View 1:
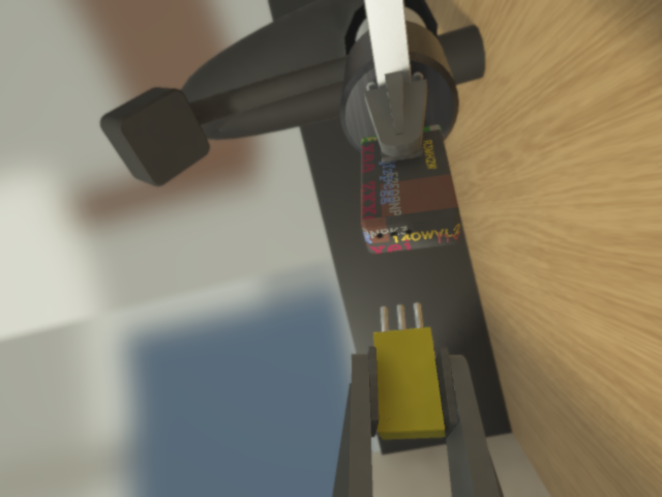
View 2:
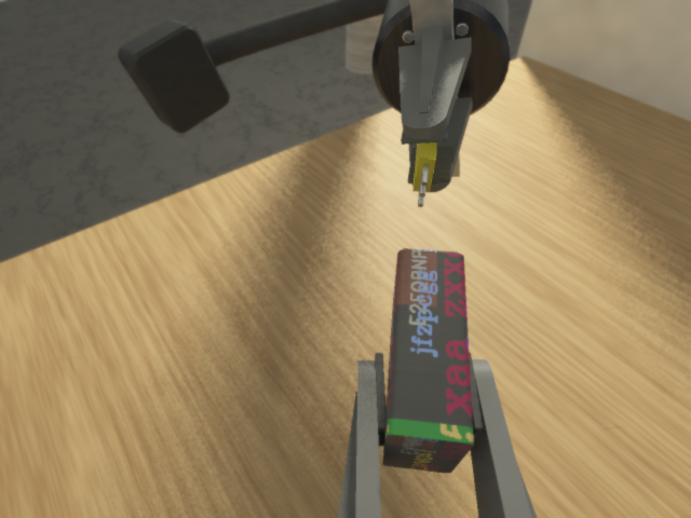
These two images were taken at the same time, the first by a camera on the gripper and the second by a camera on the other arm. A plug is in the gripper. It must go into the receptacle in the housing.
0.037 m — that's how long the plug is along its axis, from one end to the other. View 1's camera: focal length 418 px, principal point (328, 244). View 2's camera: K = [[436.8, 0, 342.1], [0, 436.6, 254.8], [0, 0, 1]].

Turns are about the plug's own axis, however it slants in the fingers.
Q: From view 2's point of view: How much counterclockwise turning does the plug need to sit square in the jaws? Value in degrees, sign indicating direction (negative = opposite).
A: 13

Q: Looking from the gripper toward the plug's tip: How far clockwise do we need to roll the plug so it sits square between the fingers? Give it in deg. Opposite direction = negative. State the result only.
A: 13

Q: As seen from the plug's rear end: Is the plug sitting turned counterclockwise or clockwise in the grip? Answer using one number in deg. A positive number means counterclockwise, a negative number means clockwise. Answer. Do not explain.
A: 13

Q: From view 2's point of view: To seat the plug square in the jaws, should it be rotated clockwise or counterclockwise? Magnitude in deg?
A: 13° counterclockwise
